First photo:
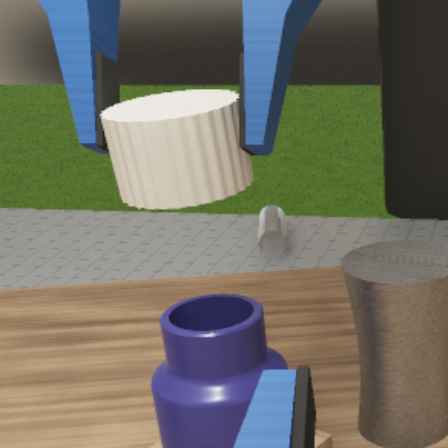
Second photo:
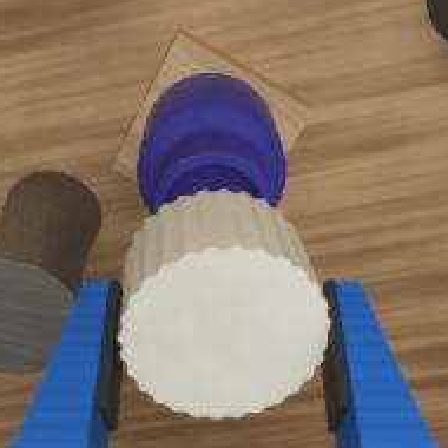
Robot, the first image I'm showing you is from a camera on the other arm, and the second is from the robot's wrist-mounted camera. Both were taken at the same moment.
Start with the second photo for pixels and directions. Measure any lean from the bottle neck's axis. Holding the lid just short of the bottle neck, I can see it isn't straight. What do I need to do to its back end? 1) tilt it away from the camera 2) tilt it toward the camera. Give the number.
1
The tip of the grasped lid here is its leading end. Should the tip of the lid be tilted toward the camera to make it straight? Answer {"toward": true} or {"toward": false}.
{"toward": true}
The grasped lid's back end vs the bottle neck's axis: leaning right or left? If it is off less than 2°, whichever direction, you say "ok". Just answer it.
right
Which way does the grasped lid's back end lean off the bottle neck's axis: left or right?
right
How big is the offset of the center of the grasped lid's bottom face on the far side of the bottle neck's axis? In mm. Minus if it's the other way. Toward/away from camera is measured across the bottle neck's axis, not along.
-7.2
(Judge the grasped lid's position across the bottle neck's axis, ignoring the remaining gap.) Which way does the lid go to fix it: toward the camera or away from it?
Away from the camera, 7.2 mm.
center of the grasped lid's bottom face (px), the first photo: (188, 187)
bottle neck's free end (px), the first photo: (211, 312)
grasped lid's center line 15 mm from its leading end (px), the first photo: (177, 135)
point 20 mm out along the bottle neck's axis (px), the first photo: (203, 254)
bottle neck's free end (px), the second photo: (213, 210)
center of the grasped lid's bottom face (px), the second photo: (215, 273)
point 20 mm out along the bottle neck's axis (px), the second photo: (215, 246)
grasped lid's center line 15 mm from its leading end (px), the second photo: (221, 313)
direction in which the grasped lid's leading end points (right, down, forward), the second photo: [-0.08, -0.53, 0.84]
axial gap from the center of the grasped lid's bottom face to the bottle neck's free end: 43.5 mm
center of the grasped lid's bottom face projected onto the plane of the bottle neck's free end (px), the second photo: (211, 186)
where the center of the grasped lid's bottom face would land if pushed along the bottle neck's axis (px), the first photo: (207, 322)
